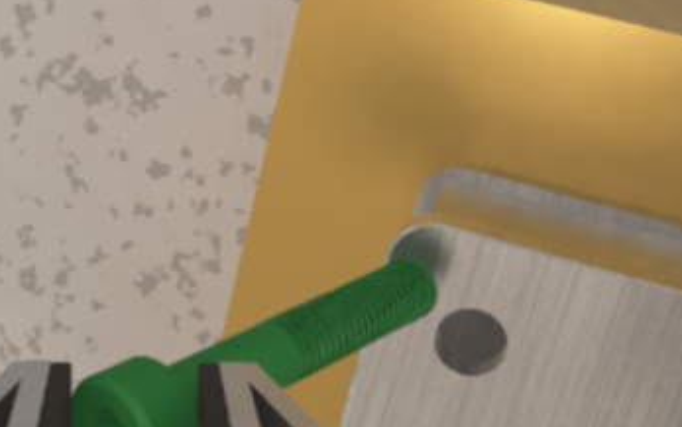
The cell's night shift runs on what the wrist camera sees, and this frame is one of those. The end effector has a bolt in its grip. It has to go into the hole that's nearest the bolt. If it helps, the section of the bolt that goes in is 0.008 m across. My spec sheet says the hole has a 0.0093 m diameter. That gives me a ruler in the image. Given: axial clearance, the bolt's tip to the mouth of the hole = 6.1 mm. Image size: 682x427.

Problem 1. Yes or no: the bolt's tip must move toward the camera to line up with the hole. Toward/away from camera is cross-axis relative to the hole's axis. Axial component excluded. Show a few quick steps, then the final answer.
Tip at [412, 287], hole at [470, 342]
Gap along the axis ≈ 6.1 mm
Pushed straight in, it lands at [418, 273]
Its miss has a component of 48.7 px toward the camera
Scale that way ≈ 7.26 px/mm
Offset = 48.7 / 7.26 = 6.7 mm
Answer: no
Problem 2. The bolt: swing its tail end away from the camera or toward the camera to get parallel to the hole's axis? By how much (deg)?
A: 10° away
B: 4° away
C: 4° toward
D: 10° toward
D
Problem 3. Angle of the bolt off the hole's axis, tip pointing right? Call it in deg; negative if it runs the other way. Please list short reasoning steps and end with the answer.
Tip at [412, 287]
30 mm back along its center line: [259, 361]
If it were straight, that would be at [375, 371]
The difference has a component of 116.3 px left
At about 9.28 px/mm, that's 116.3 / 9.28 = 12.5 mm
Its tail end leans asin(12.5 / 30) = 25° that way, so its tip points right
Answer: 25
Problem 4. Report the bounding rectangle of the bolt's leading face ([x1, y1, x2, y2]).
[386, 258, 438, 316]
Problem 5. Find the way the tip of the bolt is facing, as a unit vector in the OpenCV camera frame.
[0.71, -0.27, 0.66]
